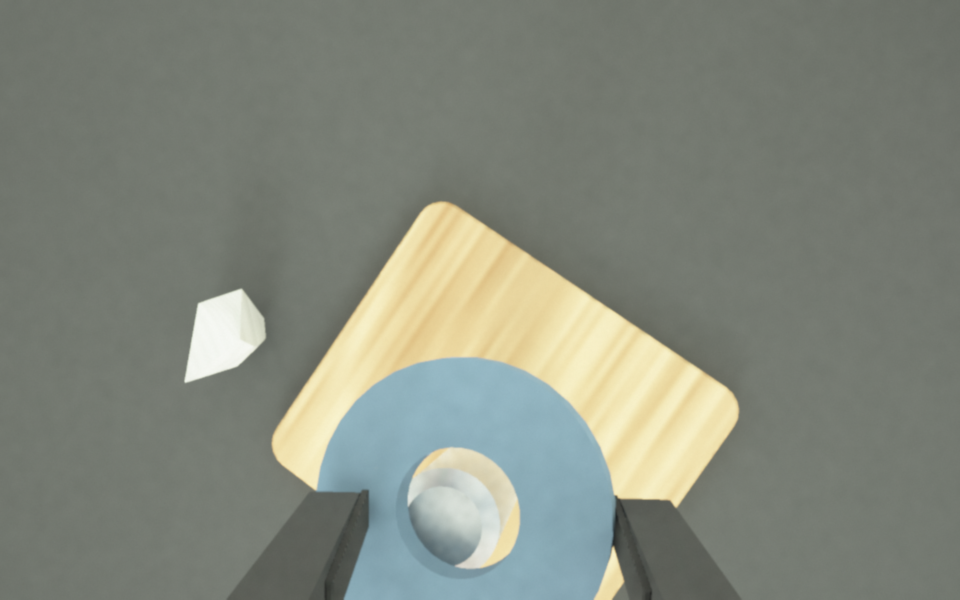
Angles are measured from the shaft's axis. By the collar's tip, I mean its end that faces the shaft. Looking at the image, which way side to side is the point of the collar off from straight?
Right
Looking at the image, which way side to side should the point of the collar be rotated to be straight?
Left
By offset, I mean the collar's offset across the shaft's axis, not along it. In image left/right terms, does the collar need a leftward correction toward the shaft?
Yes
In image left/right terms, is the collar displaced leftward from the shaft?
No
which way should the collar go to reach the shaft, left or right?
left
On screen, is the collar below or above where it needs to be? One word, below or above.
above
